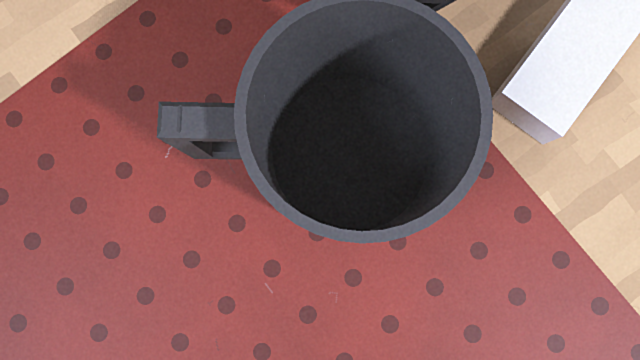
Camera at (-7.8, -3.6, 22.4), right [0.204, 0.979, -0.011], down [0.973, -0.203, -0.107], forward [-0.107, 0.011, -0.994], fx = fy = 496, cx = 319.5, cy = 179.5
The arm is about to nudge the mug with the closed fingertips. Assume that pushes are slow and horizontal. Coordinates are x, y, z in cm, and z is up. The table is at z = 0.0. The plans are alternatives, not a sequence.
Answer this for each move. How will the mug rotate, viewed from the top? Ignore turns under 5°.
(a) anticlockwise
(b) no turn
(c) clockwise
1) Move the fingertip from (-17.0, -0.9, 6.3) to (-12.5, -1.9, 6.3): b
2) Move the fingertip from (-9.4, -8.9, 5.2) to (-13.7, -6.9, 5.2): c
